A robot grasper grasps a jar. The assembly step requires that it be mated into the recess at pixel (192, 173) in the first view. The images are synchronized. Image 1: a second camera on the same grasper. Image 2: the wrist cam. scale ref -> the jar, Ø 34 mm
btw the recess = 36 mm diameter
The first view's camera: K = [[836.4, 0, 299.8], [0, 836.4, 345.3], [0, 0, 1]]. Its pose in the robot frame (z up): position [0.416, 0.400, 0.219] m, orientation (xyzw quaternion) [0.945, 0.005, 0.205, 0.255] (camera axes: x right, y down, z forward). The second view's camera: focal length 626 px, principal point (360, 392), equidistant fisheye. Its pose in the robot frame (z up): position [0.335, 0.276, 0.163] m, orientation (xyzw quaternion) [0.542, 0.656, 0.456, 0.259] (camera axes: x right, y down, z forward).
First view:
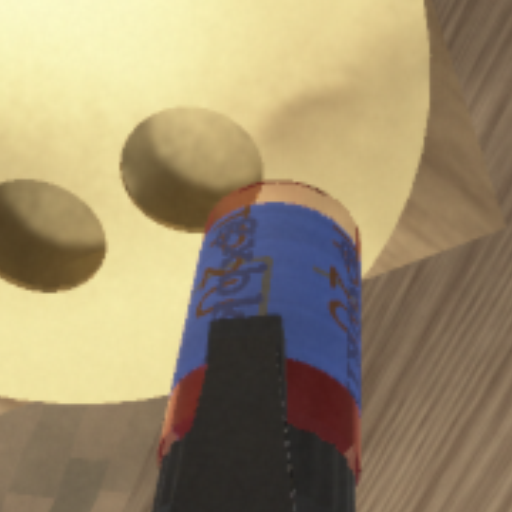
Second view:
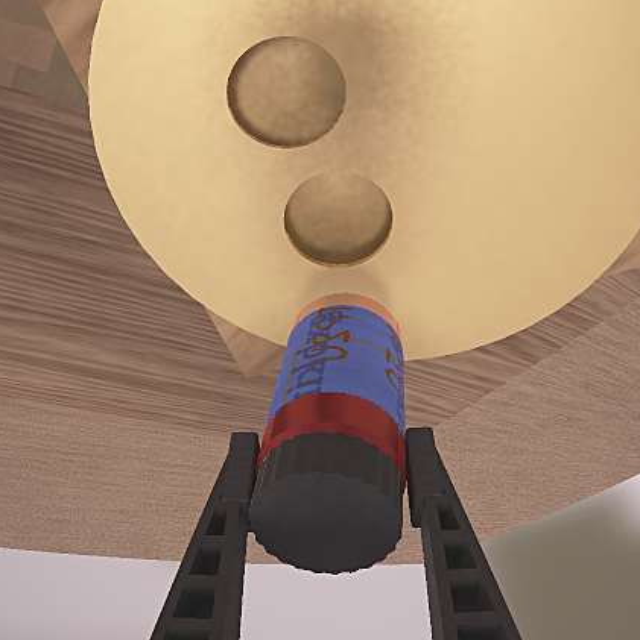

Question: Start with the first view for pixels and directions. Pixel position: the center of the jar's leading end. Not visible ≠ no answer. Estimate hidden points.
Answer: (282, 240)
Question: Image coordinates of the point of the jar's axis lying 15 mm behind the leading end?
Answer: (277, 286)
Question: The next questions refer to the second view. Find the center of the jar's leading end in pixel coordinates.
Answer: (346, 340)
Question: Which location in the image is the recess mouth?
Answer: (338, 221)
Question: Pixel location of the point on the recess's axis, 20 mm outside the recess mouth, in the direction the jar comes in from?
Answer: (338, 249)
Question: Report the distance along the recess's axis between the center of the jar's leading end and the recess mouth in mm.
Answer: 36.2 mm
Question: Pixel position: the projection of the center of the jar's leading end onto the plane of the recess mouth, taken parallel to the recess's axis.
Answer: (344, 278)
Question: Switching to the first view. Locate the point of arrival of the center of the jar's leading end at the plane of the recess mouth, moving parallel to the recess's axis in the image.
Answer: (279, 158)
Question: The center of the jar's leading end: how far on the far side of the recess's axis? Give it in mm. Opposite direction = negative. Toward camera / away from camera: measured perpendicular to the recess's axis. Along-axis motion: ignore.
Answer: -5.7
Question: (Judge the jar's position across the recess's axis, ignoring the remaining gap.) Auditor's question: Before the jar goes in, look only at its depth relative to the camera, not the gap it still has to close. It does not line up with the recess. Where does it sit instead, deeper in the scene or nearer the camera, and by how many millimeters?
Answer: Nearer the camera, 5.7 mm
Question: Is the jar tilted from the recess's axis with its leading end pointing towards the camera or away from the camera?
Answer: Towards
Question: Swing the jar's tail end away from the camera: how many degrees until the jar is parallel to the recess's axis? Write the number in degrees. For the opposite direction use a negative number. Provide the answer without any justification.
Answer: -5
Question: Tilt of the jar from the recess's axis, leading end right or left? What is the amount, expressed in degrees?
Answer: 5° right
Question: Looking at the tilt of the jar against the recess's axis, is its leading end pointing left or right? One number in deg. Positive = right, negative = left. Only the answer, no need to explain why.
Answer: 5
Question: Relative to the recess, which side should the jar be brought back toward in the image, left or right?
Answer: Left
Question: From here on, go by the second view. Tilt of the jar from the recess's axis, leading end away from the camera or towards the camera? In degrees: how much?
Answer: 5° away
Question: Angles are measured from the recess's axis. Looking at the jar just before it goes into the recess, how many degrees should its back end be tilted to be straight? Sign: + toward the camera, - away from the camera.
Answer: -5°
